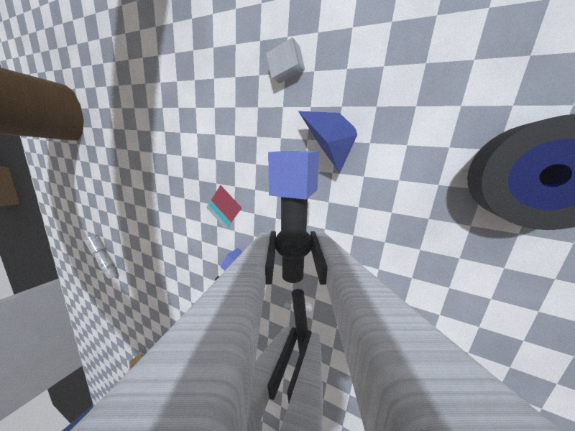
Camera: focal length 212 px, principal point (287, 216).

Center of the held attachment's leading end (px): (292, 276)
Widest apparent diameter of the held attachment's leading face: 21 px
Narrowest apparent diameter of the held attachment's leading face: 13 px
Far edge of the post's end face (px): (297, 288)
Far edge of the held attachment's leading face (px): (292, 270)
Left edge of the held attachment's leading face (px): (282, 276)
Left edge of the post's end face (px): (291, 293)
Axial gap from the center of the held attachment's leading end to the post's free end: 9.9 mm
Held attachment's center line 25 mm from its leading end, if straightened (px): (287, 230)
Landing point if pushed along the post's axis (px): (294, 293)

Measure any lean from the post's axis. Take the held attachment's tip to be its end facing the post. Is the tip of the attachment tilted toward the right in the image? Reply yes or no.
no

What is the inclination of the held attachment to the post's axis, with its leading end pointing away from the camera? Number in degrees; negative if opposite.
1
